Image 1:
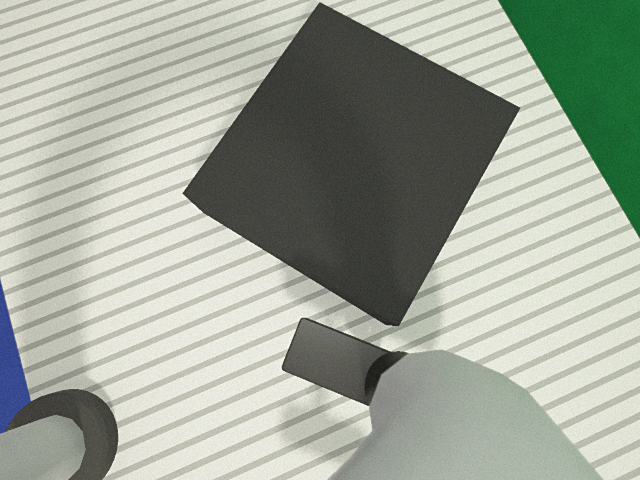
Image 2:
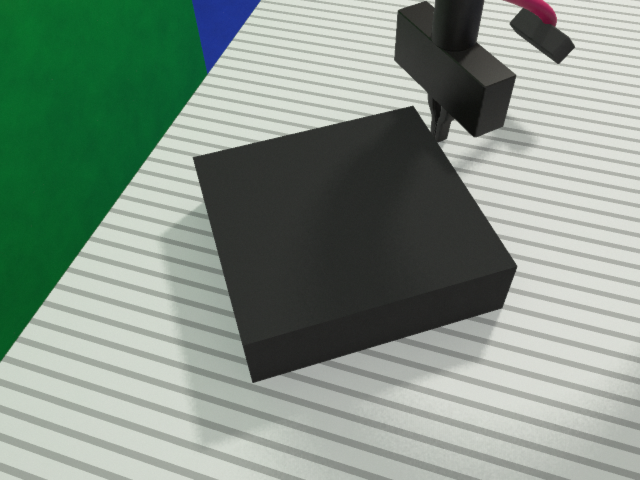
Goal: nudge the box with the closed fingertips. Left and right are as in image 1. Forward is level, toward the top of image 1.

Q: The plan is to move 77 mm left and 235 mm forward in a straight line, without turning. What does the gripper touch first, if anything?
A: The box
